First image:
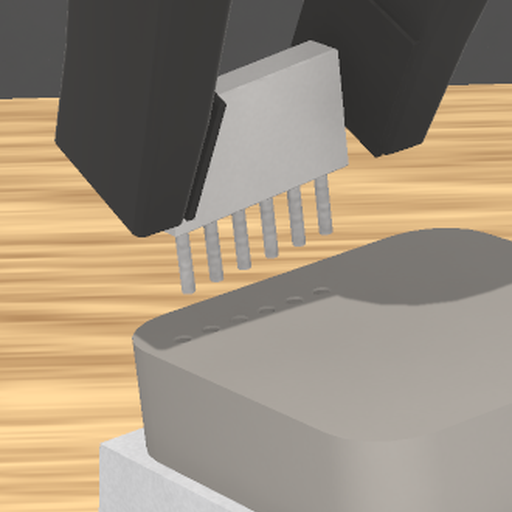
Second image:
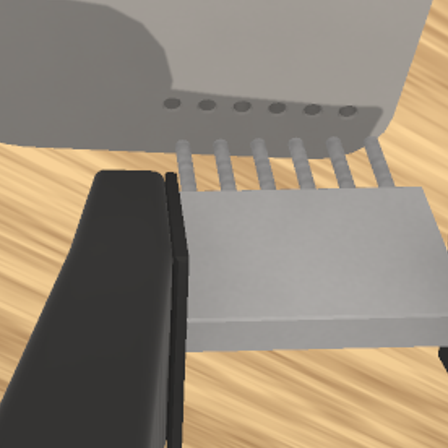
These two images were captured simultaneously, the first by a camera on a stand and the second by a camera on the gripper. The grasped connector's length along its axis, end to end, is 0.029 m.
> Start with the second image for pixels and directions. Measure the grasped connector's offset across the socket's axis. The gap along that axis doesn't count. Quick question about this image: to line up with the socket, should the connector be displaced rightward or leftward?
It should be displaced leftward.
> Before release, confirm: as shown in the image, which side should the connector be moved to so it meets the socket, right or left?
Left
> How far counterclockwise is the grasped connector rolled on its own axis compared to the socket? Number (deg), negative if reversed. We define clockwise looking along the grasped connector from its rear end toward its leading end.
1
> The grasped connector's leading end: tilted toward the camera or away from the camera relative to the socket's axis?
Away
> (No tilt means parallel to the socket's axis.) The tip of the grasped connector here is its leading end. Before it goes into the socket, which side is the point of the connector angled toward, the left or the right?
It's angled toward the left.
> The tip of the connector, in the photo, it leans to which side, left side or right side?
left
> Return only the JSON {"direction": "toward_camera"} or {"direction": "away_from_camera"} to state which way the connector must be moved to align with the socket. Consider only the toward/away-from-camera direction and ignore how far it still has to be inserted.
{"direction": "away_from_camera"}
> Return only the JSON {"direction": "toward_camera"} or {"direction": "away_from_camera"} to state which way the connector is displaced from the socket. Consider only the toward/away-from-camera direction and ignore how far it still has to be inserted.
{"direction": "toward_camera"}
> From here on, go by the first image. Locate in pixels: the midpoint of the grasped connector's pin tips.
(258, 261)
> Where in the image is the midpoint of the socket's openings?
(252, 314)
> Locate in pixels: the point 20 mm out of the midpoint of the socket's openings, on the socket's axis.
(238, 188)
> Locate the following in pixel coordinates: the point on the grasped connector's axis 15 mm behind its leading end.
(247, 169)
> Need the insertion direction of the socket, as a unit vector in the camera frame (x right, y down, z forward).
[0.16, 0.93, 0.32]
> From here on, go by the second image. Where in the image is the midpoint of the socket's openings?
(259, 108)
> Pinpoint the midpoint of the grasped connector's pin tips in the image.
(276, 143)
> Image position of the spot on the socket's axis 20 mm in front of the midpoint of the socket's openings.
(274, 225)
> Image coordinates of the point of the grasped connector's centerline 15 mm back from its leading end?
(299, 231)
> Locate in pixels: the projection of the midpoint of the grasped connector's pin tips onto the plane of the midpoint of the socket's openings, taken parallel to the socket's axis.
(269, 89)
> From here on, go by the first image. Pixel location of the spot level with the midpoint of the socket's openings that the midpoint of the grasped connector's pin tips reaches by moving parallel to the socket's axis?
(265, 322)
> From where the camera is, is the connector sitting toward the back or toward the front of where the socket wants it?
front
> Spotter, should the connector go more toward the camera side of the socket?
No
